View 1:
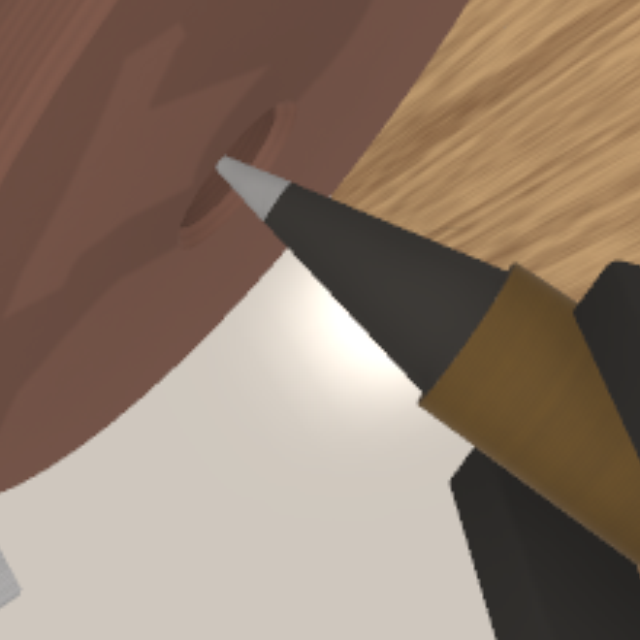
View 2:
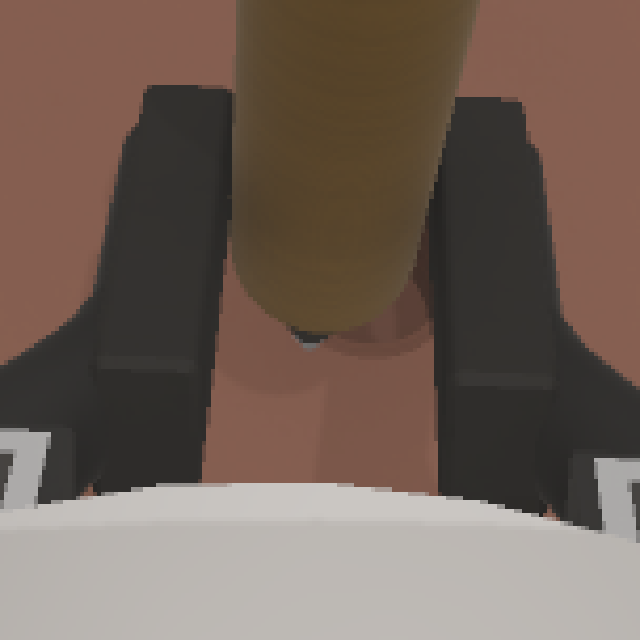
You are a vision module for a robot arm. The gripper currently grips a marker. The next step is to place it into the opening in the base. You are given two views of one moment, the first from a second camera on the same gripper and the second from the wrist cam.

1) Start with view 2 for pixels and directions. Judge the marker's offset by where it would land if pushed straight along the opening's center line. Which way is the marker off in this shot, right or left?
It's off to the left.

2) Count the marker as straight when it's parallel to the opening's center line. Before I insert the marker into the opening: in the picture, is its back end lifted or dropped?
Lifted

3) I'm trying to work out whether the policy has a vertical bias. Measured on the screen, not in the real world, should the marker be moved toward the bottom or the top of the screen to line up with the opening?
Top

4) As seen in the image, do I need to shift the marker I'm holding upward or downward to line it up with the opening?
upward

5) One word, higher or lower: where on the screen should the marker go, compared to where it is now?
higher
